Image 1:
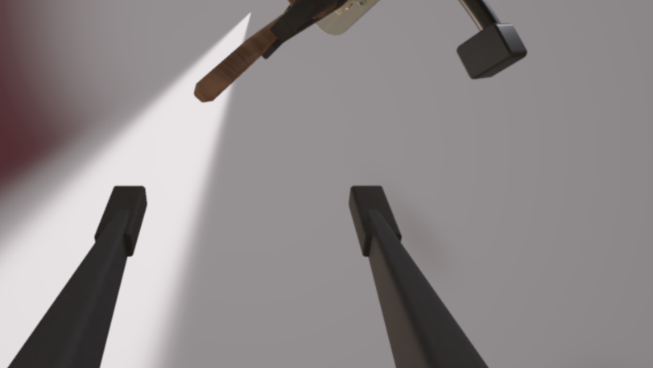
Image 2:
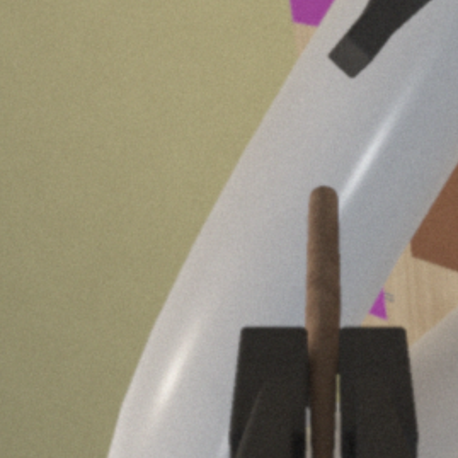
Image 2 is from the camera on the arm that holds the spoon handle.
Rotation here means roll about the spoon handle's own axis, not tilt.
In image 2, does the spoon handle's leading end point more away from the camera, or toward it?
away

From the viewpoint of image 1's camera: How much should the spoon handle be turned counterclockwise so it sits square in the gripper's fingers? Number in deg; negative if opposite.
-4
